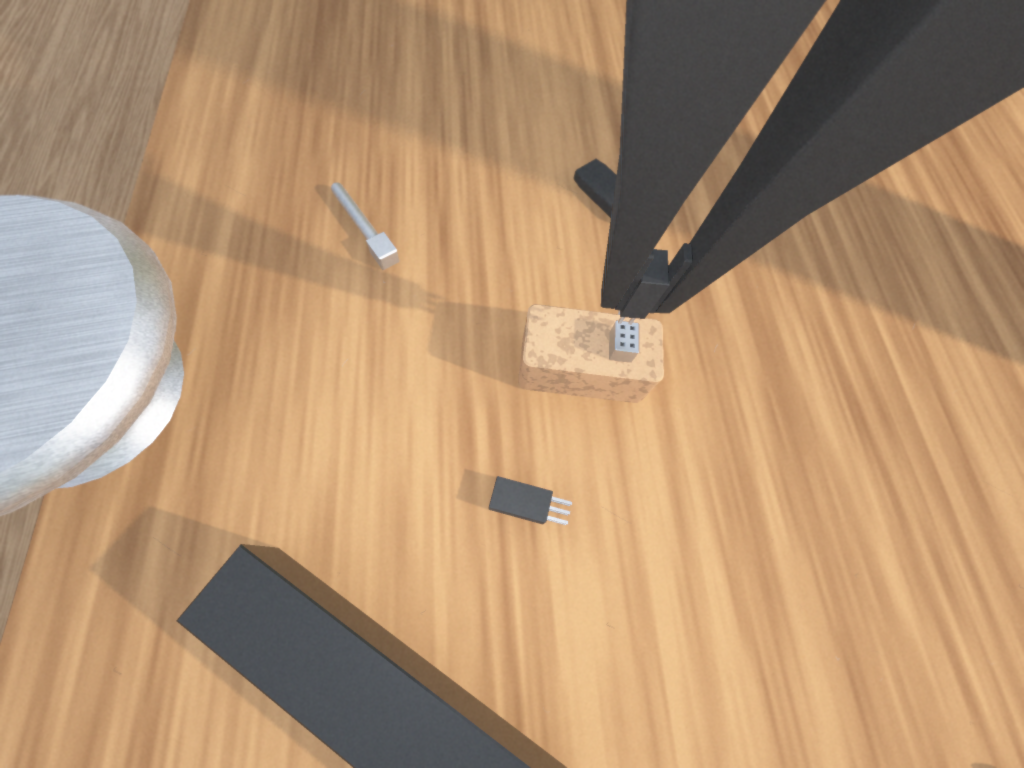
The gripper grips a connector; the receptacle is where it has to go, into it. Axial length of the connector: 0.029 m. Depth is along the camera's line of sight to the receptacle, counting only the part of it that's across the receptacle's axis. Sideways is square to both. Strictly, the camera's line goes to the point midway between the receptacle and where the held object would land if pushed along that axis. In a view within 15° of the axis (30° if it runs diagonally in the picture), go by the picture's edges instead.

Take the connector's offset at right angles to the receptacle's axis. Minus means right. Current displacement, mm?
4.9 mm
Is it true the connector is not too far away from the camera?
No
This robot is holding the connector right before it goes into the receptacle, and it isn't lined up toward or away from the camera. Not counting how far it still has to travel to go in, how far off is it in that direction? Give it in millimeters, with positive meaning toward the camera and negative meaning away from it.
-1.1 mm
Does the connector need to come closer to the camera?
Yes.
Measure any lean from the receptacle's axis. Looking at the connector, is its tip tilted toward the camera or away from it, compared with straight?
away
